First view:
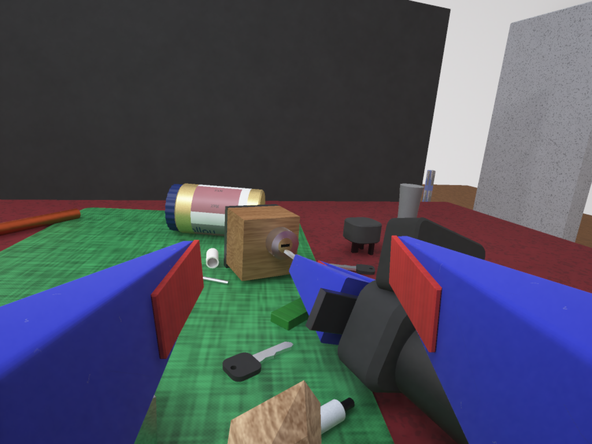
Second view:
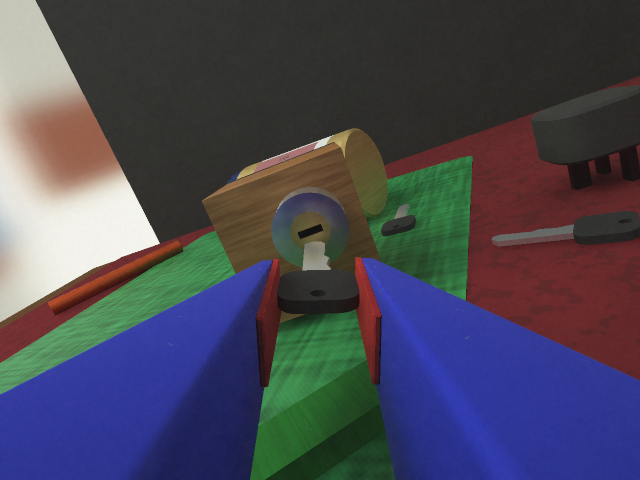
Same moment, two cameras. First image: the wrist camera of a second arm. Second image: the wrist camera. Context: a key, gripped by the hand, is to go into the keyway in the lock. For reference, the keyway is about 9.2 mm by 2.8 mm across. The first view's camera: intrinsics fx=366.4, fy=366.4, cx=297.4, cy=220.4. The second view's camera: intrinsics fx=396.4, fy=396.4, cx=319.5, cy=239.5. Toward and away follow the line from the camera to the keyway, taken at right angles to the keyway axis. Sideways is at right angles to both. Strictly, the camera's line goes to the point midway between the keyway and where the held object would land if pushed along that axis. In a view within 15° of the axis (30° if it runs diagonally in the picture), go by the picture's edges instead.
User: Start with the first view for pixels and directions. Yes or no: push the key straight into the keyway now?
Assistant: No. Twist the key 20° counterclockwise, as seen from its back end. Shift the key 3.5 mm up in the image and 3.6 mm toward the camera. Then push it straight in.
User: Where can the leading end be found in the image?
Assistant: (286, 251)
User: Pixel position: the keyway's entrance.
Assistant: (285, 245)
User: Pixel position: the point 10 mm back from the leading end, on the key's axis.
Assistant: (291, 254)
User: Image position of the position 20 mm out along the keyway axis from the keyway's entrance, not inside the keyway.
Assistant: (295, 252)
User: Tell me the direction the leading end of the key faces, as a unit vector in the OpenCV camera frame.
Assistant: [-0.48, -0.26, 0.84]
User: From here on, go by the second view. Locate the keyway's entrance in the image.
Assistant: (310, 231)
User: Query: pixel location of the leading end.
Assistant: (317, 244)
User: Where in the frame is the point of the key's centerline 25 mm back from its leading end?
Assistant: (317, 268)
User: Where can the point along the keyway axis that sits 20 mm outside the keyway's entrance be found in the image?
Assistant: (309, 247)
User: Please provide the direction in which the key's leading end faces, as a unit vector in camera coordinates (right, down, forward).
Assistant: [-0.01, -0.27, 0.96]
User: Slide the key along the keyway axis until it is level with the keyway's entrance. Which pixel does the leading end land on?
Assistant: (317, 243)
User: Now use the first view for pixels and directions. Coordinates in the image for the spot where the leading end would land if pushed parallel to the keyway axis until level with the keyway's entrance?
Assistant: (285, 250)
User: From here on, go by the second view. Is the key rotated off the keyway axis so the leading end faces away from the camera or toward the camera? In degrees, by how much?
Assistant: 0°
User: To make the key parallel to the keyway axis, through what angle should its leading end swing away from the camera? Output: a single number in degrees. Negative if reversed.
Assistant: 0
